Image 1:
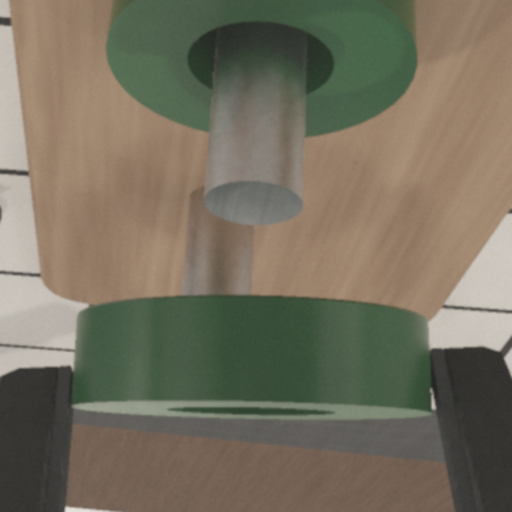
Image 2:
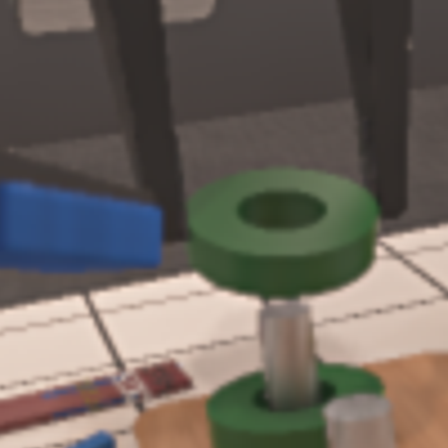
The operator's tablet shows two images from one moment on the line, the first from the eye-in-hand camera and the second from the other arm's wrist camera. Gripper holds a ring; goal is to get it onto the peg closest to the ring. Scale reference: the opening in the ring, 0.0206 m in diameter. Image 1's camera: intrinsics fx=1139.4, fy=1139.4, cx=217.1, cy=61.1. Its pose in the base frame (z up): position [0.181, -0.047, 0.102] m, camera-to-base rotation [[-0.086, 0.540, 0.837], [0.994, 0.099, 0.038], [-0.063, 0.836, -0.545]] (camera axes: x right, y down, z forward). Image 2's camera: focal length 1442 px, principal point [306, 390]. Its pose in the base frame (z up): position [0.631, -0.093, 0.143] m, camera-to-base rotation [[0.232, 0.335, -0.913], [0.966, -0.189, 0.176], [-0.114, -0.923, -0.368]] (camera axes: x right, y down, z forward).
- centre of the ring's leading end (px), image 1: [252, 319]
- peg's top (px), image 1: [253, 203]
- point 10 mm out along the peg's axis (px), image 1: [249, 276]
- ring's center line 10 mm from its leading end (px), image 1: [251, 402]
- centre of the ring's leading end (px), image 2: [282, 252]
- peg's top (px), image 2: [283, 309]
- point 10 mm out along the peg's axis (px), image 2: [278, 269]
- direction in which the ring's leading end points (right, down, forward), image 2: [0.00, 0.83, 0.56]
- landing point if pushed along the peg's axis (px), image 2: [289, 312]
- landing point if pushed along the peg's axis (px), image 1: [257, 213]
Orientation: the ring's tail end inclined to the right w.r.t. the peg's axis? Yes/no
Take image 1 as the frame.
yes
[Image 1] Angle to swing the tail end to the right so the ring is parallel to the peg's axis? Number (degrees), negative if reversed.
-2
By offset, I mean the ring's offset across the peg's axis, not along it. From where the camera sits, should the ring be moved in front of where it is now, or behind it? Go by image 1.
in front
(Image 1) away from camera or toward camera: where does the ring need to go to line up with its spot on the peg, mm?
toward camera, 2.9 mm
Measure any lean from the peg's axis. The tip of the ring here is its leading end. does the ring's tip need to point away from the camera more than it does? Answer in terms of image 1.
yes
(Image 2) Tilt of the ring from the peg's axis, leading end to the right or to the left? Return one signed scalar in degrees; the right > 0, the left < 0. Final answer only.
-6
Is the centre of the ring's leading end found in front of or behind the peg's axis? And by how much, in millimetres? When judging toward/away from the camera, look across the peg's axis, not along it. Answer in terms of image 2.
in front, 2.6 mm
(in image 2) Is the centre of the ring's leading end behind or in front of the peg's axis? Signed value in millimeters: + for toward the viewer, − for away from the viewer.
+2.6
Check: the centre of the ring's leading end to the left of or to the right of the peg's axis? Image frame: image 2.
right
